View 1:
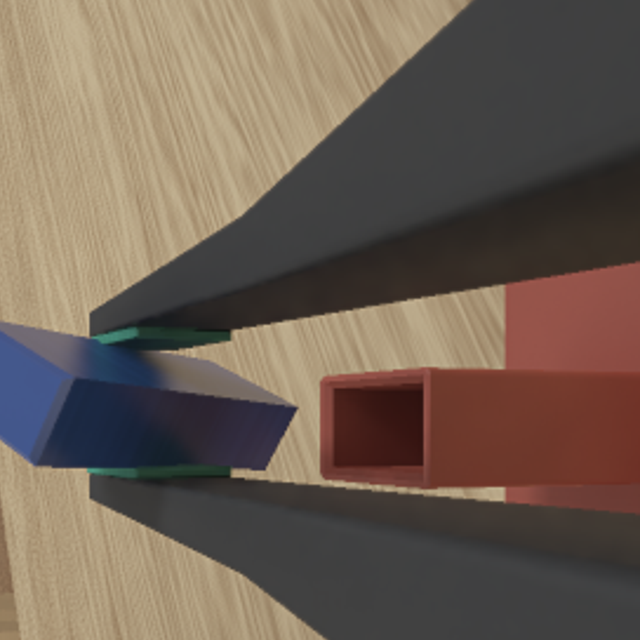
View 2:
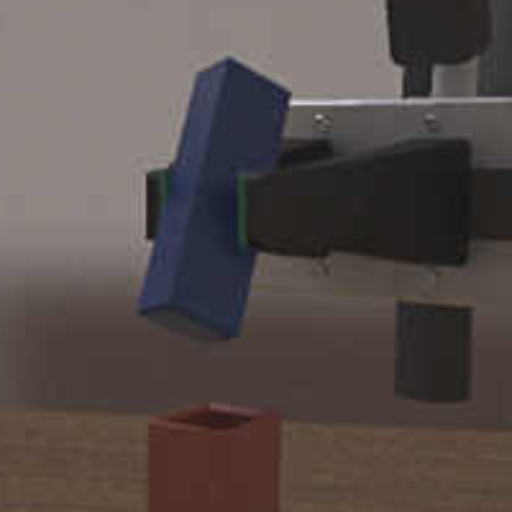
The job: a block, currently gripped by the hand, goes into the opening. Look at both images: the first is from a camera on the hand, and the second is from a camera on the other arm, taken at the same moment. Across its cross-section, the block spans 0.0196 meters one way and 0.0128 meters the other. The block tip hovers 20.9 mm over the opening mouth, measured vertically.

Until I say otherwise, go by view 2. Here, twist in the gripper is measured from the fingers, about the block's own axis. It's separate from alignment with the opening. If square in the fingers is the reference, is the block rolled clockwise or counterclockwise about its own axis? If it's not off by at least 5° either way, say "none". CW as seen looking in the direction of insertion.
Clockwise

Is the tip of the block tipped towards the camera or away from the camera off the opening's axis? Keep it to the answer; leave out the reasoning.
Towards

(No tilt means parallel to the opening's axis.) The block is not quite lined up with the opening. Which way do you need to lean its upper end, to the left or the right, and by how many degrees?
To the left, 12°

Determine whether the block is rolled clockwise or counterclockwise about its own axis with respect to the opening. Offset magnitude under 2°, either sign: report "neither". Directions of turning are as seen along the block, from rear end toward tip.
Clockwise

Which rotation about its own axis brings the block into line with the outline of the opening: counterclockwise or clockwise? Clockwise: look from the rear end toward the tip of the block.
Counterclockwise

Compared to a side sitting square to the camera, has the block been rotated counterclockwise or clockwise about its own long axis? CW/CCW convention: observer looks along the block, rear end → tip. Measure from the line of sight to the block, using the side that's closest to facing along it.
Counterclockwise

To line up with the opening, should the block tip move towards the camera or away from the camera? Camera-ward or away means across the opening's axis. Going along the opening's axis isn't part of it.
Away

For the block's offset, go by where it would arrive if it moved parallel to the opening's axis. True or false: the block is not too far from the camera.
True
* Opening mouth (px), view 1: [369, 428]
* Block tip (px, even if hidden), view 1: [239, 414]
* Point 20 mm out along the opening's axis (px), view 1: [274, 428]
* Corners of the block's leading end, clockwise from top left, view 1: [215, 367], [294, 409], [265, 462], [190, 418]
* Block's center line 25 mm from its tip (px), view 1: [166, 406]
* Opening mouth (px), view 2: [215, 416]
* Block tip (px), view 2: [186, 327]
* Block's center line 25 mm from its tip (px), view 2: [210, 227]
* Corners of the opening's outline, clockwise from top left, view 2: [160, 419], [209, 404], [269, 412], [222, 429]
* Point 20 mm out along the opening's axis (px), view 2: [216, 328]
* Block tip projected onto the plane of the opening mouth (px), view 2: [185, 421]
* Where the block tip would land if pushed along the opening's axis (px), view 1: [334, 414]
